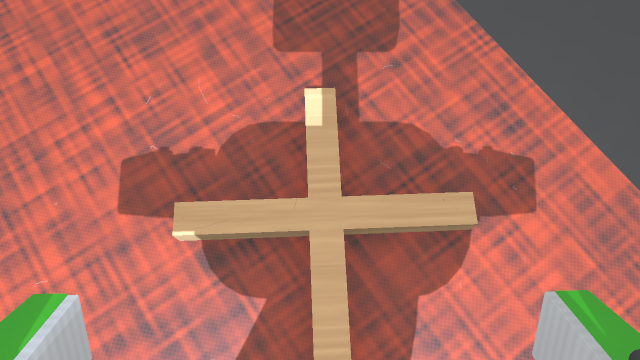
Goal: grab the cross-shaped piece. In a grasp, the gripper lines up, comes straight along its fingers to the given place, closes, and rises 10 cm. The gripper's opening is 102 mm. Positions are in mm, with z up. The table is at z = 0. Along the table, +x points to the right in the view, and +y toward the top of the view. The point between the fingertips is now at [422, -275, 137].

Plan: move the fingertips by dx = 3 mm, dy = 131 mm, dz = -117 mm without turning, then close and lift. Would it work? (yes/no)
no

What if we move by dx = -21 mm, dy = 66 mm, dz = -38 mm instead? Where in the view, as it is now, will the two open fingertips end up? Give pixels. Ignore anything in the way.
[107, 130] and [399, 130]

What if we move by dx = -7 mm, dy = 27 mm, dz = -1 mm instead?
[77, 211] and [489, 209]

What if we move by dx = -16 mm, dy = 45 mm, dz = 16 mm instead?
[16, 112] and [470, 112]

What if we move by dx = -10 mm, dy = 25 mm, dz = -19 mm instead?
[98, 233] and [458, 232]
